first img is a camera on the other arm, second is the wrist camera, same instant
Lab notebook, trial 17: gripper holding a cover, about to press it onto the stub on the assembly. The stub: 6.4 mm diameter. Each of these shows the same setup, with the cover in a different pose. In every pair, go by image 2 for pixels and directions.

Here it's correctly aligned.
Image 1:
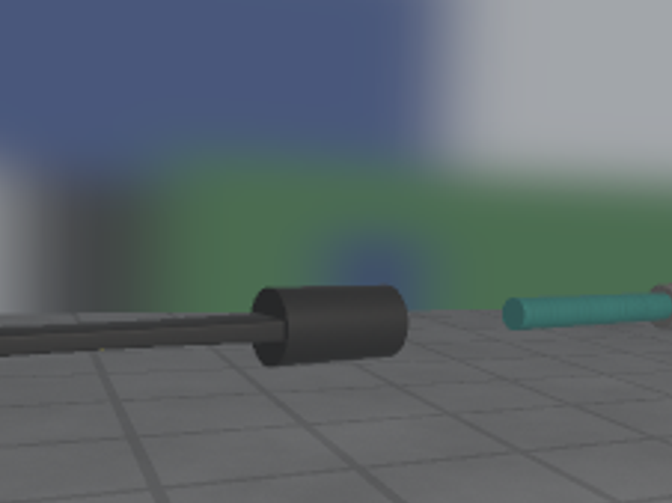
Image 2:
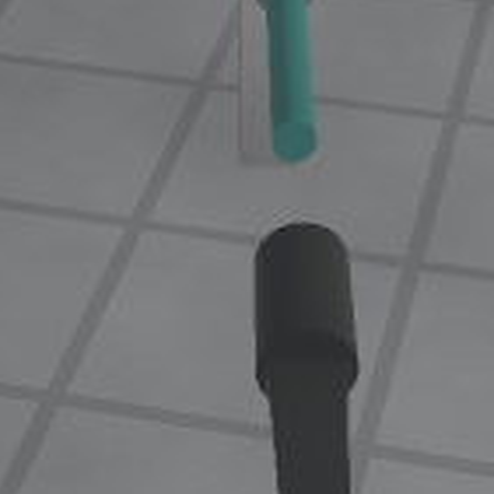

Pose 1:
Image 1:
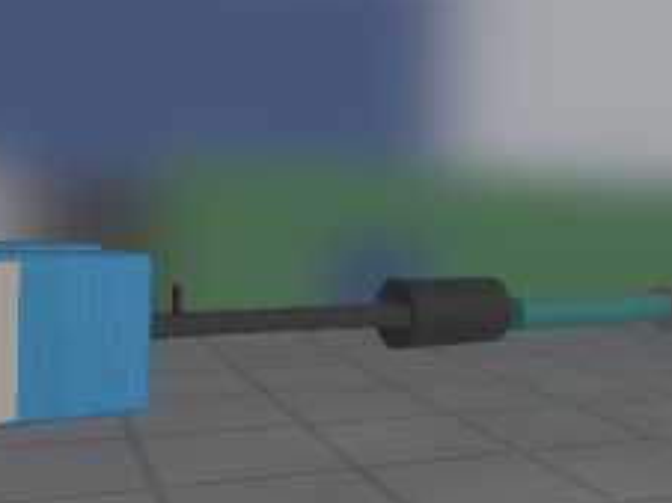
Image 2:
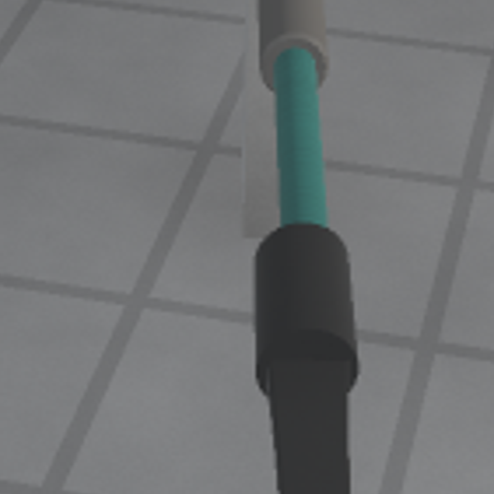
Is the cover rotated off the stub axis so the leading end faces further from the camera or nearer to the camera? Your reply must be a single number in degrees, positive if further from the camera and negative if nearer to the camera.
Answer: 0

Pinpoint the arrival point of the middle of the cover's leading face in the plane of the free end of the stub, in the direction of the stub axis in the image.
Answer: (299,240)

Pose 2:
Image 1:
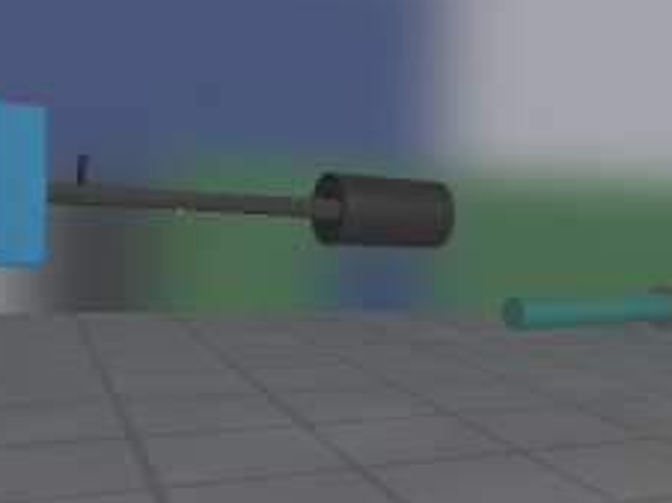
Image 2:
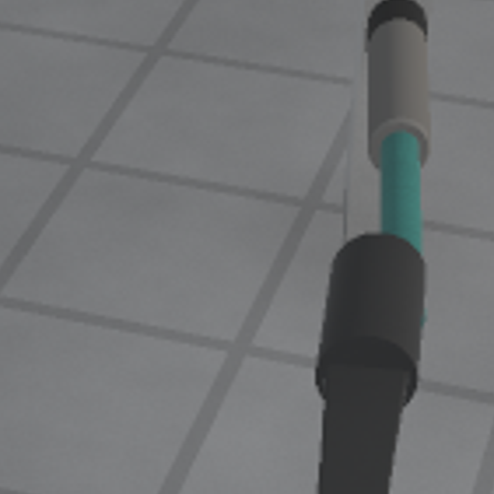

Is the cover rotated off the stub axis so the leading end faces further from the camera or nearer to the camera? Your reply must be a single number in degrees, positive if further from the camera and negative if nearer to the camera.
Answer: 1

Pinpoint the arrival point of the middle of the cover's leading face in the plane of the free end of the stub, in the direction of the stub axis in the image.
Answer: (378,205)

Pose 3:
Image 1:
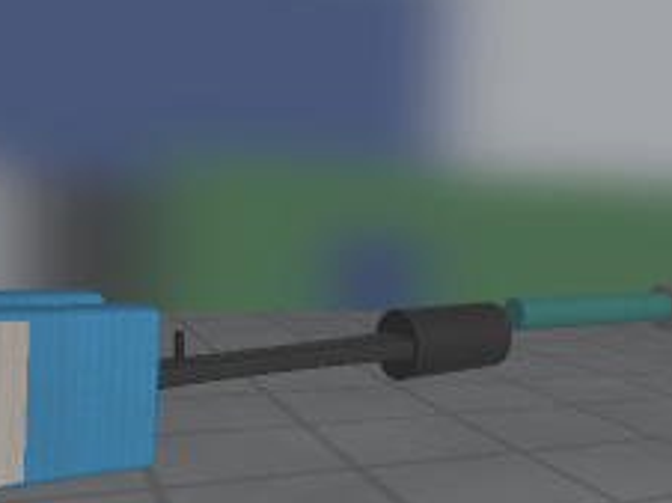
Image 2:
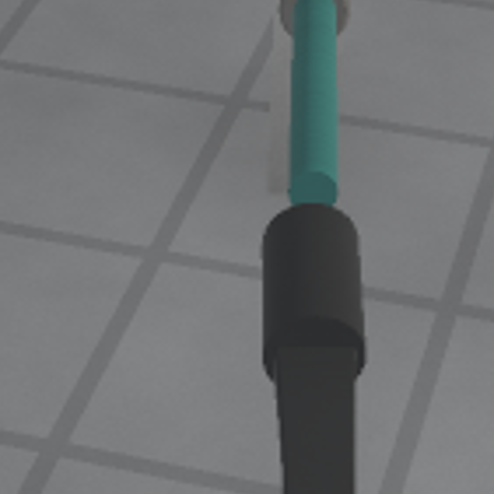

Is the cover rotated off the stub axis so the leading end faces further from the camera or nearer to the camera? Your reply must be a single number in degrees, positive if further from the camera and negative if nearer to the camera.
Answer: -2

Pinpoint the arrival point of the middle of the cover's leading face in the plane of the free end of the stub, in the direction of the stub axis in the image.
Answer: (310,217)

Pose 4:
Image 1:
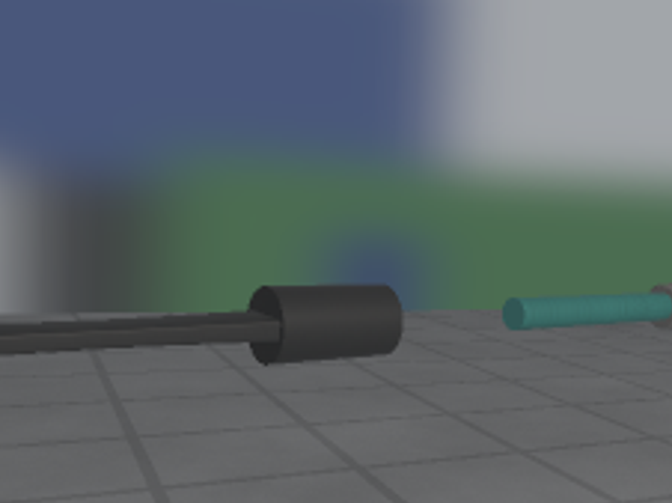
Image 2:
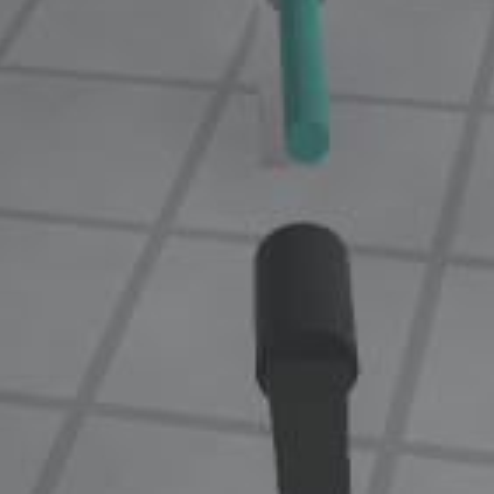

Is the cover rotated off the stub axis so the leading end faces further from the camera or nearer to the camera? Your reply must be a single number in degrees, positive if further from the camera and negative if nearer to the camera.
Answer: 0

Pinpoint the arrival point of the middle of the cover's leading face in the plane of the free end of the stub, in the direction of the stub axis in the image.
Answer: (294,142)

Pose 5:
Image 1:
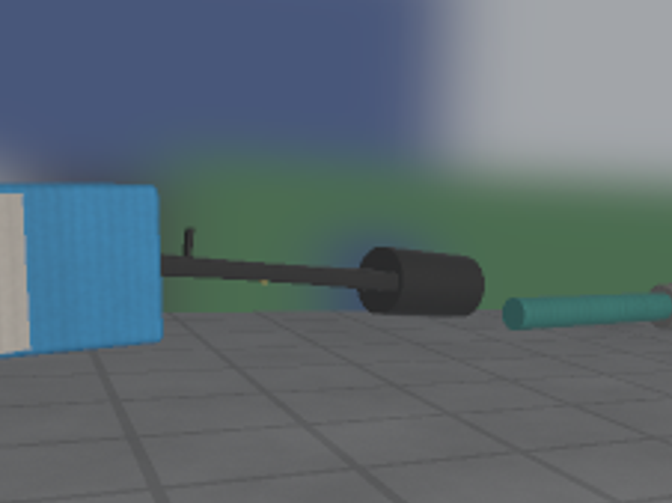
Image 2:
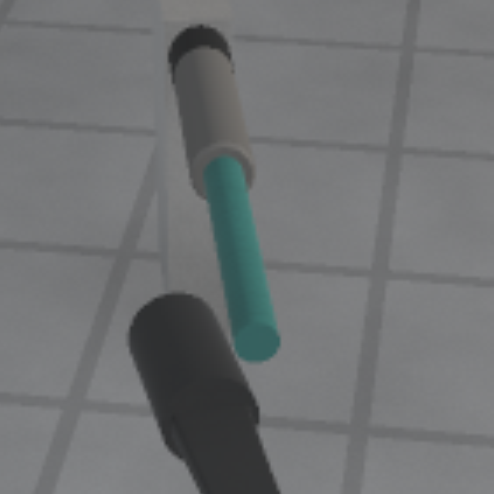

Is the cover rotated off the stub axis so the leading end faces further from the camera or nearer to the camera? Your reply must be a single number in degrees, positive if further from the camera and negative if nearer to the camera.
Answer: 3

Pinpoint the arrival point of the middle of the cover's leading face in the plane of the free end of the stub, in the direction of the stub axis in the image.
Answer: (171,320)
